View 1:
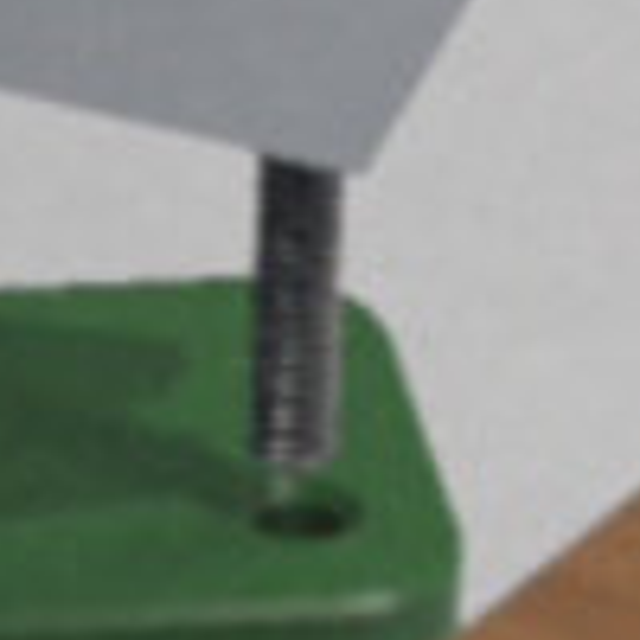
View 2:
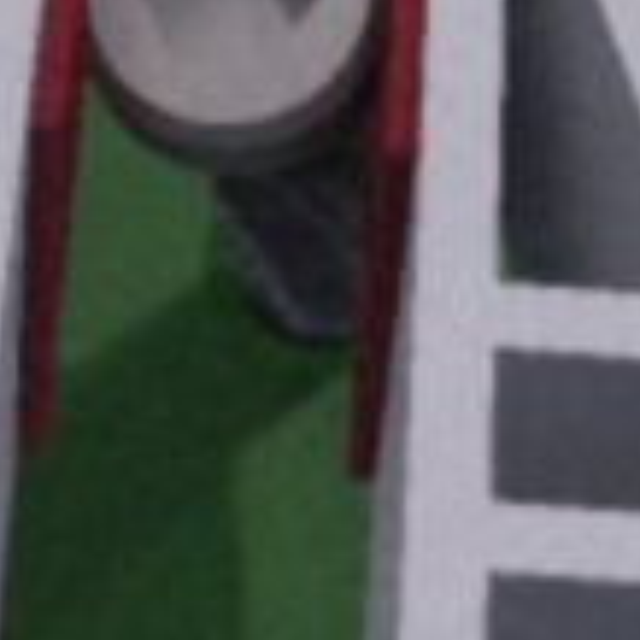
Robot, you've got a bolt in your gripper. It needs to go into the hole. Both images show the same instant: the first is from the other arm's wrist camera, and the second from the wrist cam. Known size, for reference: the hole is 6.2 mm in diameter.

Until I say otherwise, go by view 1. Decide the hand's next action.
Swing the bolt's top 6° closer to the camera, pivoting on its bottom. Move the bolt 0.7 mm right. Then slide it straight in.
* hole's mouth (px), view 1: (299, 508)
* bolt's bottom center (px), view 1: (290, 453)
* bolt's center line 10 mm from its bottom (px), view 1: (295, 307)
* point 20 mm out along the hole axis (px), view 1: (312, 229)
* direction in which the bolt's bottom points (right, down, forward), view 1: [0.03, 0.86, 0.51]
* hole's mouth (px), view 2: (323, 259)
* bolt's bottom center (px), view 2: (326, 258)
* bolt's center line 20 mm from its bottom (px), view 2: (279, 128)
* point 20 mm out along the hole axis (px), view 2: (346, 142)
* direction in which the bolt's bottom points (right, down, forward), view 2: [0.03, 0.30, 0.95]
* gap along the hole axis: 4.1 mm
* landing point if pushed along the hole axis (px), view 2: (322, 280)
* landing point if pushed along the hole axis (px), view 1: (287, 509)
